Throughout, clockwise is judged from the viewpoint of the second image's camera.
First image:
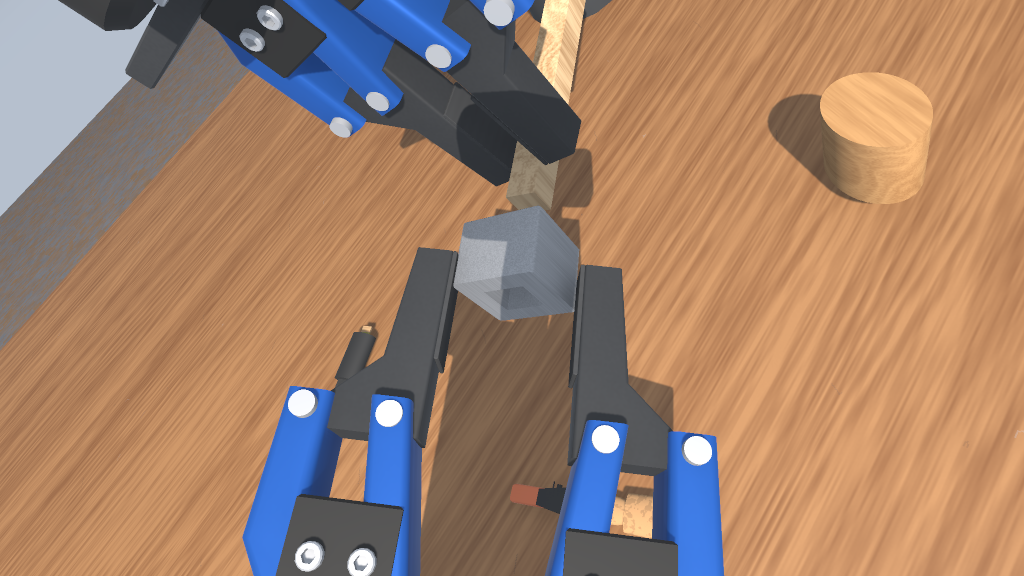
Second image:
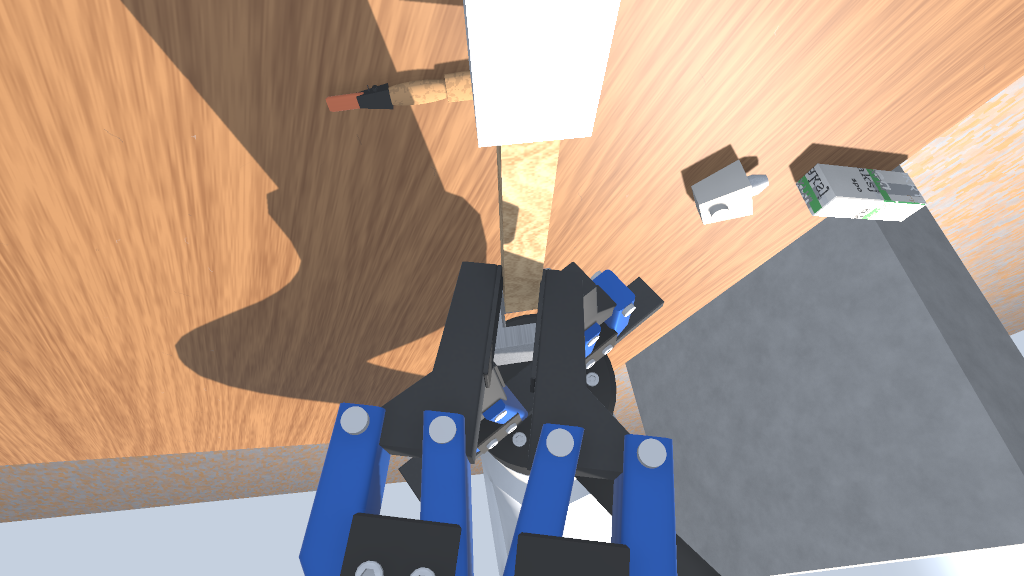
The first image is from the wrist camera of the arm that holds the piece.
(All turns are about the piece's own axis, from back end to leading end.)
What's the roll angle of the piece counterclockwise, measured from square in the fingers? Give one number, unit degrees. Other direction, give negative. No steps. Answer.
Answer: -31

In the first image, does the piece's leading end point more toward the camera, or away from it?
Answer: Away
